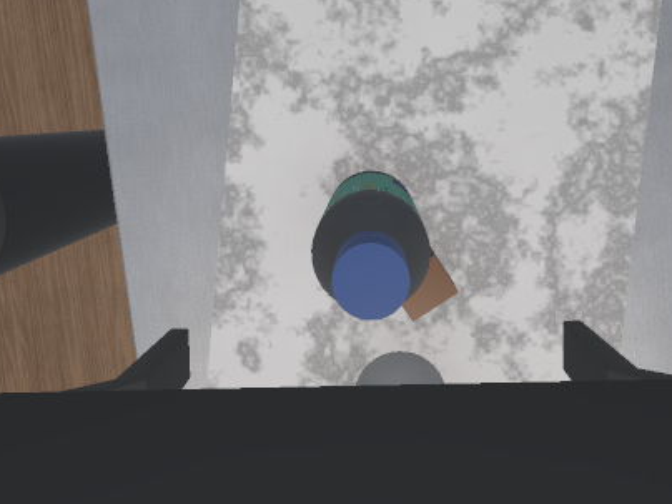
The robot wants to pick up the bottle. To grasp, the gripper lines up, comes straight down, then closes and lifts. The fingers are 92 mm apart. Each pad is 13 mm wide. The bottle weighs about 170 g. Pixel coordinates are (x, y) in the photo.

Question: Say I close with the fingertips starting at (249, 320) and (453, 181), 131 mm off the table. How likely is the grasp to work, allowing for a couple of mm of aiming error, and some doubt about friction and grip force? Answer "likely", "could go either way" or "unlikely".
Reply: could go either way
